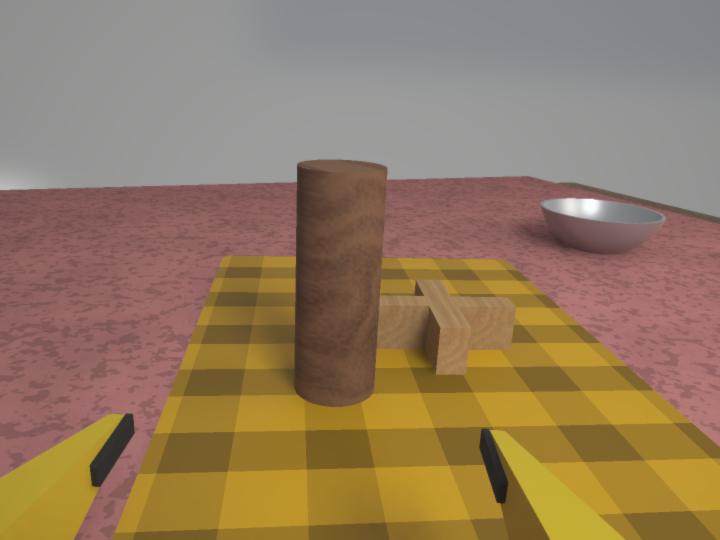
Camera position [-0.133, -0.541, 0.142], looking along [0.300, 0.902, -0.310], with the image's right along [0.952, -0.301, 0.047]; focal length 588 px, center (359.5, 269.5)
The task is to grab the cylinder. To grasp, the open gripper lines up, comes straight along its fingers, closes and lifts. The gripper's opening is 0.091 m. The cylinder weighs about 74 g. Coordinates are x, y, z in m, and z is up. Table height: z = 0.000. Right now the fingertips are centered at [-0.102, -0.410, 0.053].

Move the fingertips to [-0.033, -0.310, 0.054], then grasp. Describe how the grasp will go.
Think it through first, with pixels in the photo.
Open fingertips: [308, 280] and [509, 289]
Their height above the table: 0.054 m
Way in: a finger hits the cylinder at [305, 294].
Answer: A finger hits the cylinder on the way in.

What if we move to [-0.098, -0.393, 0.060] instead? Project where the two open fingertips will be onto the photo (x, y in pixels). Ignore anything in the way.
[151, 367] and [467, 380]

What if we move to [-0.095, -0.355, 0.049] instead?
[163, 345] and [421, 356]
